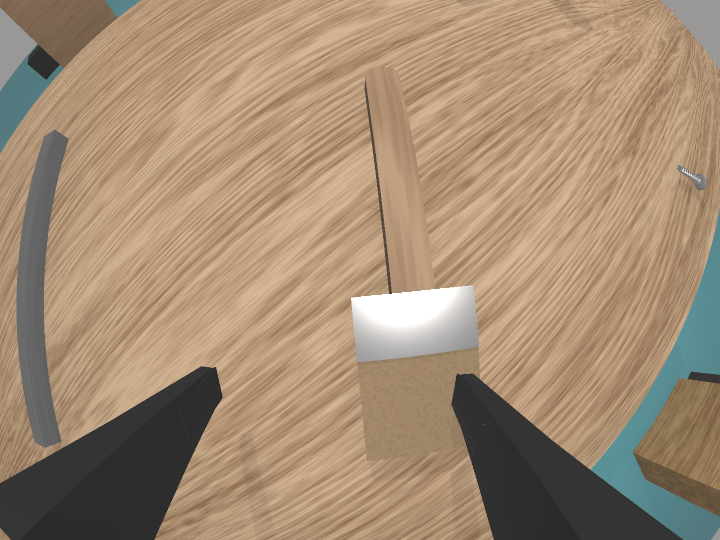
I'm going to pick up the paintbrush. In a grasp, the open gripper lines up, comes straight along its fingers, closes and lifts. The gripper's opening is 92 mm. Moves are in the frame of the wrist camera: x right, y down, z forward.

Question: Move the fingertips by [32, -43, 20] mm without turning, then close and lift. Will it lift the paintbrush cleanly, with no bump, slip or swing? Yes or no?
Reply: Yes

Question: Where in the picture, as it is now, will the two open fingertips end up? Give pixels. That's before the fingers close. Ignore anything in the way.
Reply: [304, 274] and [509, 276]

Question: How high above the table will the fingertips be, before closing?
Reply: 7 mm

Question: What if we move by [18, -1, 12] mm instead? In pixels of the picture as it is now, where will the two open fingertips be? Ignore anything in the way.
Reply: [270, 374] and [485, 374]

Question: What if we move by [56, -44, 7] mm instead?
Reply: [358, 272] and [565, 274]

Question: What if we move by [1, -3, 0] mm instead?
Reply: [221, 375] and [457, 381]
